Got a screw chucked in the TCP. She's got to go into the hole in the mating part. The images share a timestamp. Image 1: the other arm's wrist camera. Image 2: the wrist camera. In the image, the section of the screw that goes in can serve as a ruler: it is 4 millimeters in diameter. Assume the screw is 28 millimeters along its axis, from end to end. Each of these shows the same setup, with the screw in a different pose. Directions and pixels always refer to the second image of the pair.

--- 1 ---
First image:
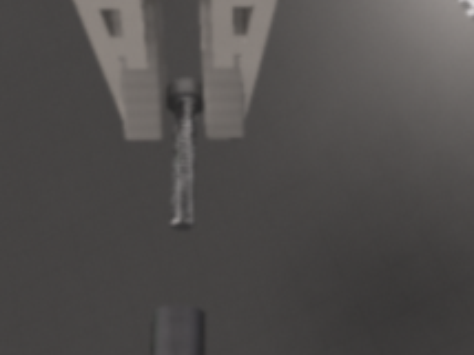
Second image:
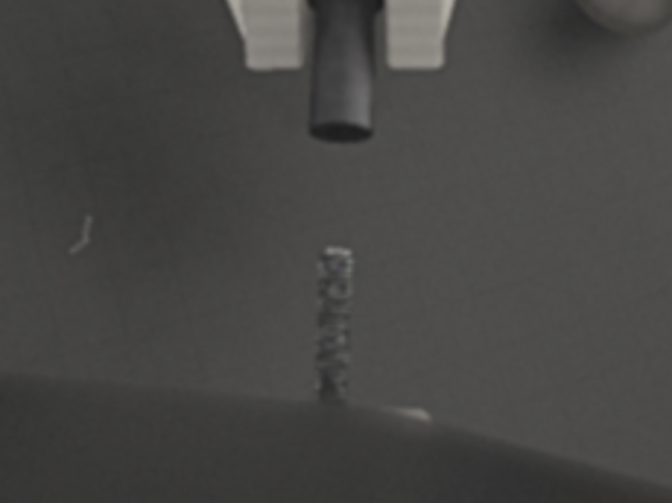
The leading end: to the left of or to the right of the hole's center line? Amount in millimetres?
0.0 mm
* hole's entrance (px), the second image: (340, 133)
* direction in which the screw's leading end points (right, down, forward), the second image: [0.01, -0.92, 0.40]

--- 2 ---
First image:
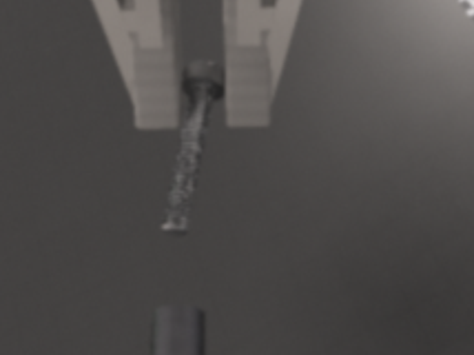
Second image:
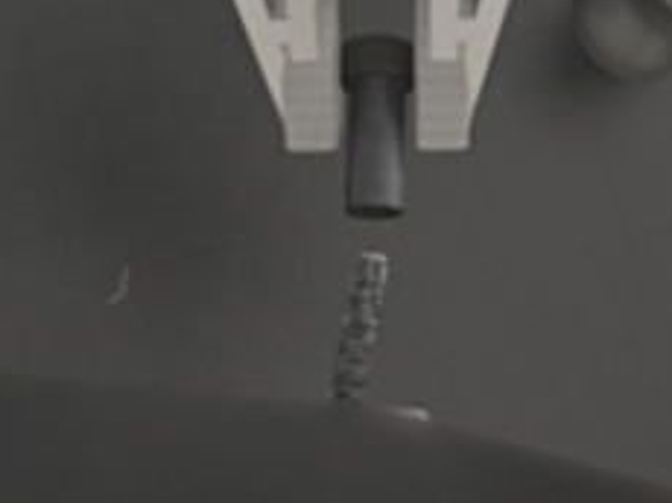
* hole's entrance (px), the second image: (374, 212)
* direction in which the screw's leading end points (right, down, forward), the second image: [0.17, -0.86, 0.47]

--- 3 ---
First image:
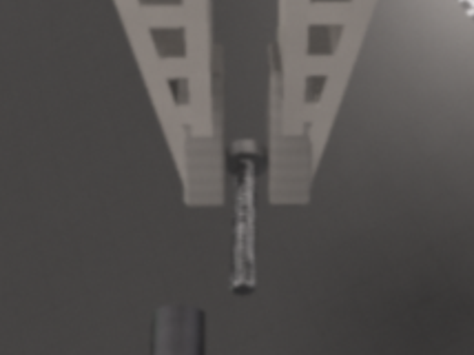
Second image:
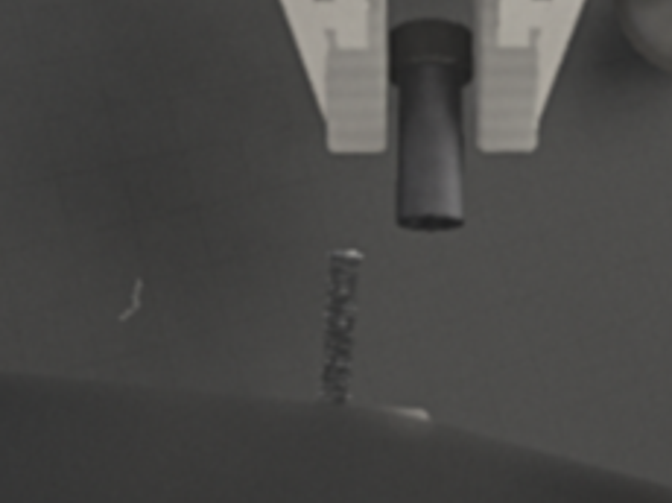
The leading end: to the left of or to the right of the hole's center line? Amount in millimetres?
left, 9.8 mm
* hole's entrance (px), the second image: (430, 223)
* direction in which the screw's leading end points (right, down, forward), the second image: [0.06, -0.96, 0.26]

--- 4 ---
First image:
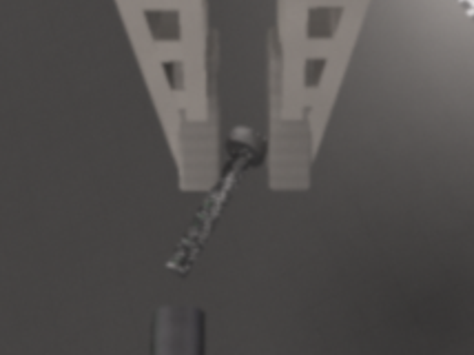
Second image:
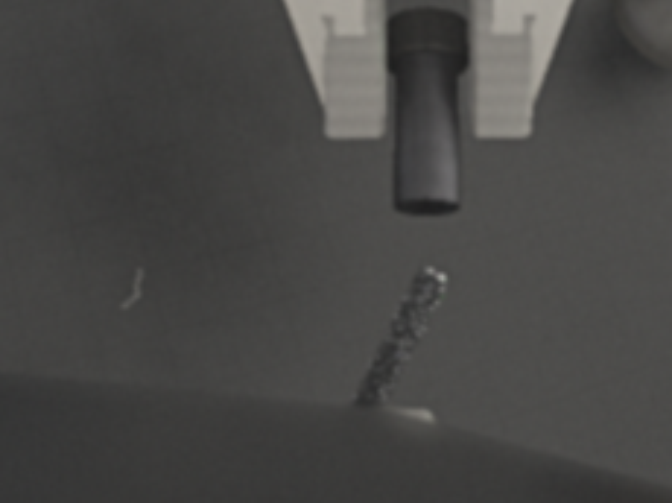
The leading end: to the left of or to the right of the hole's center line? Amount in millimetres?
right, 0.8 mm
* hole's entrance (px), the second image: (426, 207)
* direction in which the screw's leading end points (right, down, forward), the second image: [0.46, -0.81, 0.36]

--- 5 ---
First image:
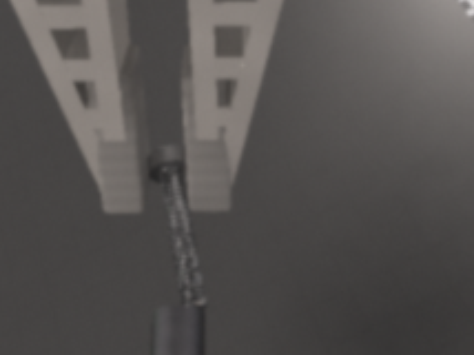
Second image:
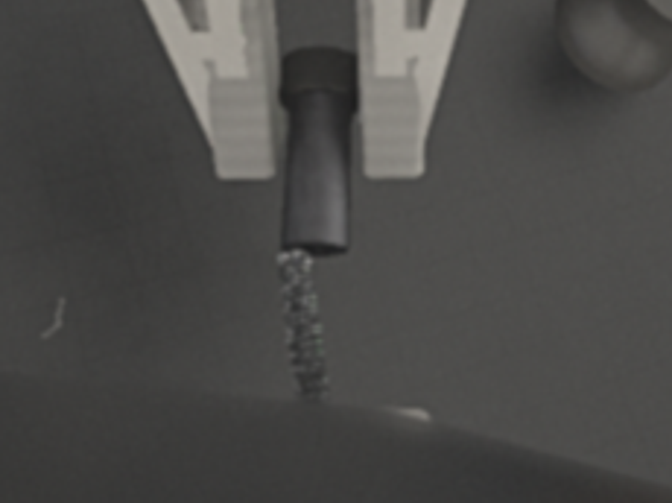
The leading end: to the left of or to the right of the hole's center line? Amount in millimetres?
left, 2.4 mm
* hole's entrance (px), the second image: (314, 249)
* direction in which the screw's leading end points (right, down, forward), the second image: [-0.18, -0.90, 0.39]
